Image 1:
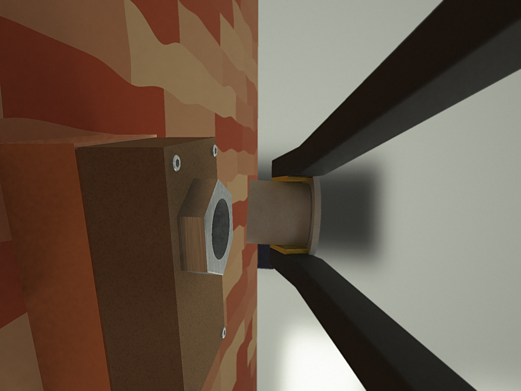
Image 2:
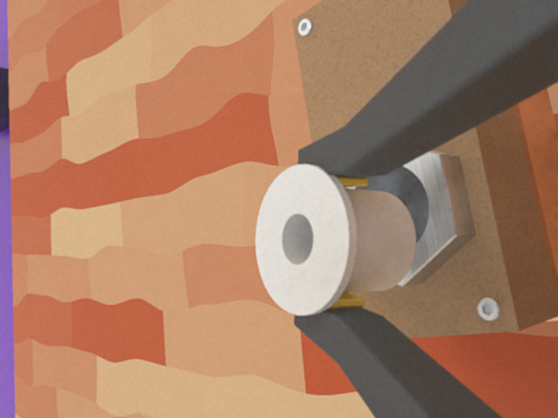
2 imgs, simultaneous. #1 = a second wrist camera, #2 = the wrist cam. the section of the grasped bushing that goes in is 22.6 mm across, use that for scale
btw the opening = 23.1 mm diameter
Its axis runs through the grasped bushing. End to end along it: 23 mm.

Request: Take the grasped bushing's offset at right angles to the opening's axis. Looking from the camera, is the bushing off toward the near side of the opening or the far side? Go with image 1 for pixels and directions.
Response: Near side
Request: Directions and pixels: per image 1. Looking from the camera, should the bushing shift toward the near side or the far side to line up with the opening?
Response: Far side
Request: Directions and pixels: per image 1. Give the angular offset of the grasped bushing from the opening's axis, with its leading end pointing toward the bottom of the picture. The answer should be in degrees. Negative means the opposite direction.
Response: -0.9
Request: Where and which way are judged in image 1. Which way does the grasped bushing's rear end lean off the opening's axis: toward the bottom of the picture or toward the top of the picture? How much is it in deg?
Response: 0.9° down
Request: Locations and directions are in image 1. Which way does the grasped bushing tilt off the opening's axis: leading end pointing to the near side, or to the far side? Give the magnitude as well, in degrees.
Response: 9.6° to the near side
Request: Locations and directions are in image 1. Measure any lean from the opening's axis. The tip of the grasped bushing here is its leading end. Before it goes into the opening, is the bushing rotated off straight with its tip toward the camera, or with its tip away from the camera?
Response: It's rotated with its tip toward the camera.
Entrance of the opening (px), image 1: [221, 228]
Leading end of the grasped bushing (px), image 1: [248, 211]
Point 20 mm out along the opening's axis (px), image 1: [273, 231]
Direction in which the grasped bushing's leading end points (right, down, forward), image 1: [-1.00, -0.05, 0.00]
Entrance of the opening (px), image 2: [387, 209]
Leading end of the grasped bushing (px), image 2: [376, 240]
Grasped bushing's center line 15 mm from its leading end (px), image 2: [327, 239]
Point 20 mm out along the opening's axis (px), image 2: [337, 208]
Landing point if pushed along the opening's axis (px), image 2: [403, 239]
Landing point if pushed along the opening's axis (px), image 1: [218, 210]
